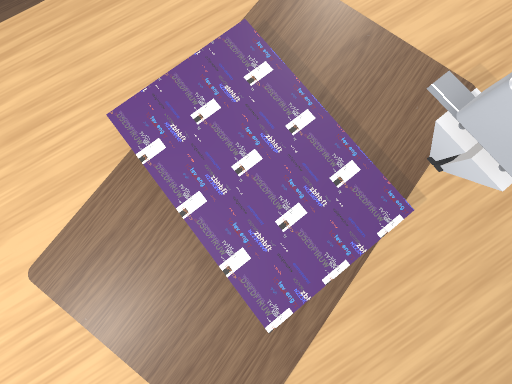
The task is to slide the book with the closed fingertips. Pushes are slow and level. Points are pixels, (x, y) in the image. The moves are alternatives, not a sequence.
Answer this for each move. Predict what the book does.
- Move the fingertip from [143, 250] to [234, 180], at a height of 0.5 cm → It slides along with almost no turn.
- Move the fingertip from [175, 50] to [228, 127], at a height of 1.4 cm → It slides along with almost no turn.
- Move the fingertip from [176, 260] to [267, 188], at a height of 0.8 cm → It slides, and turns counterclockwise by about 10° (seen from above).
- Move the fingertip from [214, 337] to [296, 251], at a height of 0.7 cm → It slides, and turns counterclockwise by about 20° (seen from above).
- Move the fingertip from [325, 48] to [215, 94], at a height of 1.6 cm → It slides, and turns counterclockwise by about 30° (seen from above).
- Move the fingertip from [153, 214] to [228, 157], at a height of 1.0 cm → It slides, and turns clockwise by about 5° (seen from above).
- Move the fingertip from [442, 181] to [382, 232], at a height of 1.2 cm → It slides, and turns clockwise by about 10° (seen from above).
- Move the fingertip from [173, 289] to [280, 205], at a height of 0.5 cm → It slides, and turns counterclockwise by about 20° (seen from above).
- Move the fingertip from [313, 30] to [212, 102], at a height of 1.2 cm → It slides, and turns counterclockwise by about 25° (seen from above).
